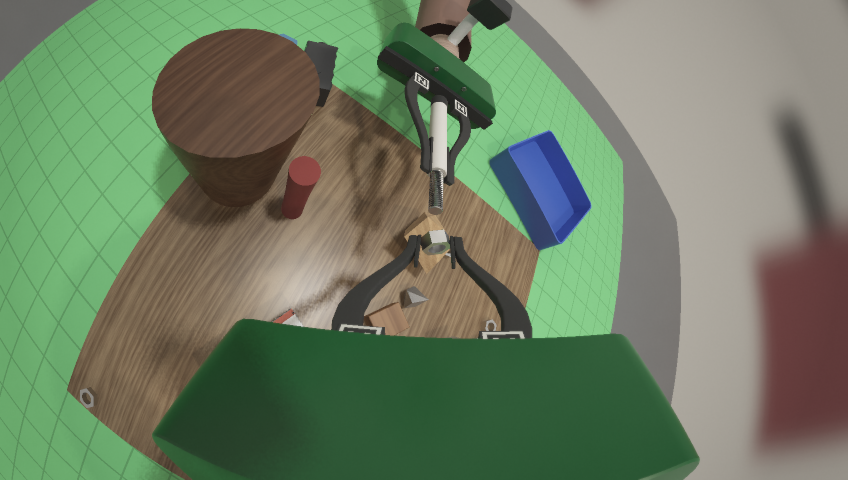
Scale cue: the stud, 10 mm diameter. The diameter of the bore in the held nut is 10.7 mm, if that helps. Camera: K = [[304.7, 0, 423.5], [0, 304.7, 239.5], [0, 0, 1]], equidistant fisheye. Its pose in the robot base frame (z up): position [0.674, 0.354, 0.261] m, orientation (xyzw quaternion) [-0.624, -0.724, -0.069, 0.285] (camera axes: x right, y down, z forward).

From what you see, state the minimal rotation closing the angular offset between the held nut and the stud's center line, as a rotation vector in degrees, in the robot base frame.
[2, 7, -13]

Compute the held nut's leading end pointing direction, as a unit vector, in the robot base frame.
[-0.96, -0.15, -0.25]

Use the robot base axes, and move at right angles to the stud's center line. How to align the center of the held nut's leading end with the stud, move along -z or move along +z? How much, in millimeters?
2.4 mm -z

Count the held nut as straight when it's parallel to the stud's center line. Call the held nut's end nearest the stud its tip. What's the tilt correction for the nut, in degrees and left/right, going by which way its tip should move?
14° right

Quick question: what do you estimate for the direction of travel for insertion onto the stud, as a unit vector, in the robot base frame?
[-0.99, 0.07, -0.14]

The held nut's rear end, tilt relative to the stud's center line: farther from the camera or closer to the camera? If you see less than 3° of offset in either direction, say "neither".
neither

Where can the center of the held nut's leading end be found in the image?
(434, 236)

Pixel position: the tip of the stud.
(435, 211)

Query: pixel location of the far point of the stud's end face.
(435, 215)

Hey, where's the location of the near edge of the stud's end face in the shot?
(435, 207)

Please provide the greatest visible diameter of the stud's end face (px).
15

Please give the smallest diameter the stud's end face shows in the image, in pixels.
8

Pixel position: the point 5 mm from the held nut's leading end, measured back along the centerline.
(435, 243)

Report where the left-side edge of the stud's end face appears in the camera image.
(428, 210)

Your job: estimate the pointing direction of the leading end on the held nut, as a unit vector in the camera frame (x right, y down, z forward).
[-0.20, -0.87, 0.45]

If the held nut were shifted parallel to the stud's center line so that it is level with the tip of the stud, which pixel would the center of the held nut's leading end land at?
(435, 208)
